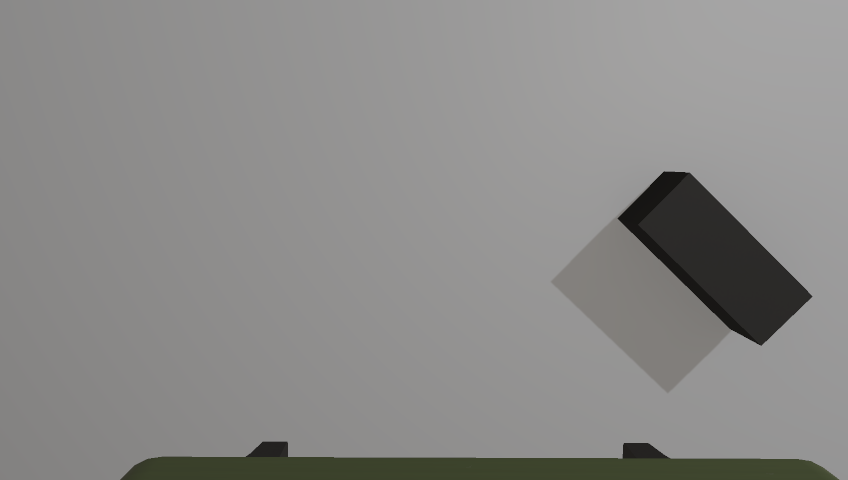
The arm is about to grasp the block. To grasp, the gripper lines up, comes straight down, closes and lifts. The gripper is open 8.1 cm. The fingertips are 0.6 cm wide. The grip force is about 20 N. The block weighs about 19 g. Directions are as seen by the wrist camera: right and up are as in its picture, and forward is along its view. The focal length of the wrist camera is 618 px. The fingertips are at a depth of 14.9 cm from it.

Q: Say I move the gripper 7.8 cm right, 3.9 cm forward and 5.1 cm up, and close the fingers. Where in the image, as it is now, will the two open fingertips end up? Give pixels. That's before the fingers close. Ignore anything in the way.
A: [571, 241] and [834, 243]

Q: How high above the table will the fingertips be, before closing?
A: 1.0 cm

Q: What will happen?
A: It's held firmly, and lifts cleanly.

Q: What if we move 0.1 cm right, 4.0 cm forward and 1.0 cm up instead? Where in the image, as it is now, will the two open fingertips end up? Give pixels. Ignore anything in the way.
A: [320, 373] and [585, 375]

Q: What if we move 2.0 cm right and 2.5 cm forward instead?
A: [377, 421] and [663, 422]

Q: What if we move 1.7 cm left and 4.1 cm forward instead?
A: [263, 406] and [525, 407]

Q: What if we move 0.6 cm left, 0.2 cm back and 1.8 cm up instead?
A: [262, 381] and [602, 383]

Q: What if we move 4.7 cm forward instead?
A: [320, 401] and [575, 402]
